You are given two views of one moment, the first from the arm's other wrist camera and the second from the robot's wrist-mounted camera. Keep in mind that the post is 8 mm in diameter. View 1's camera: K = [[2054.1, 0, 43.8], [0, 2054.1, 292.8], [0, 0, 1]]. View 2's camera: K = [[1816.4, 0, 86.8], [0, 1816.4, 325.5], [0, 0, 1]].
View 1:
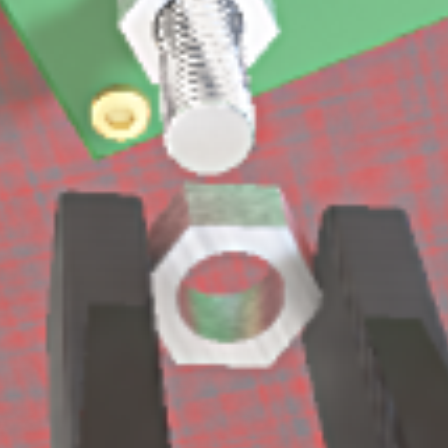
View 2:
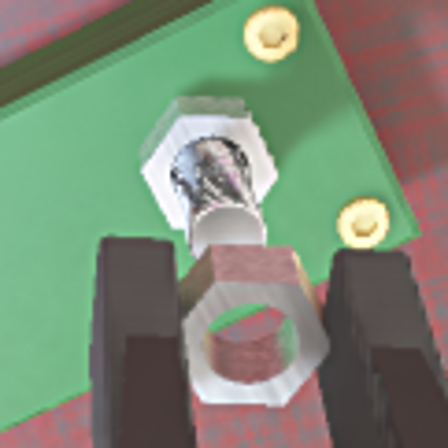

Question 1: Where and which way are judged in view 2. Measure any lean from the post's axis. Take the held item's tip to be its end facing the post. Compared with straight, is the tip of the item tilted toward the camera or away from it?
The tip is tilted 6° toward the camera.
